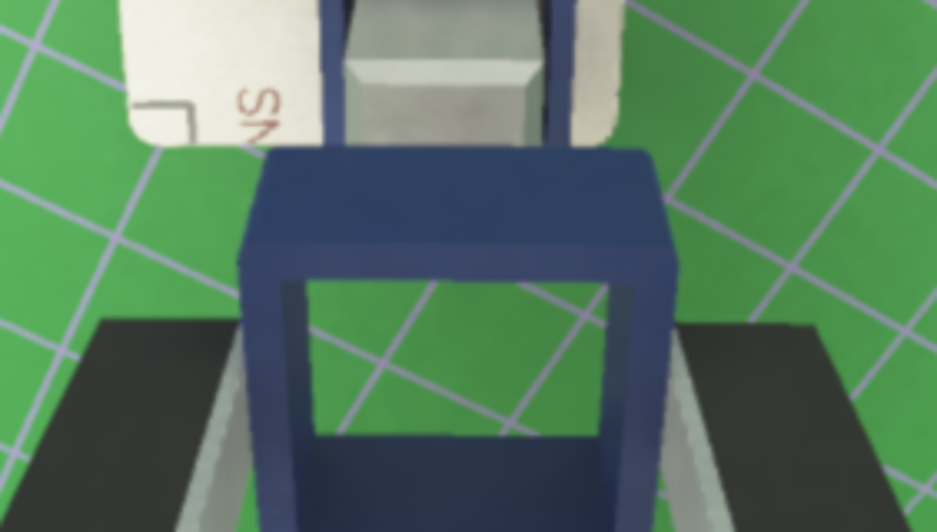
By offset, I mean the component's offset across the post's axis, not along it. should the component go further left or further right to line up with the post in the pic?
further left
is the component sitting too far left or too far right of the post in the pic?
too far right
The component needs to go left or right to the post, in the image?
Left
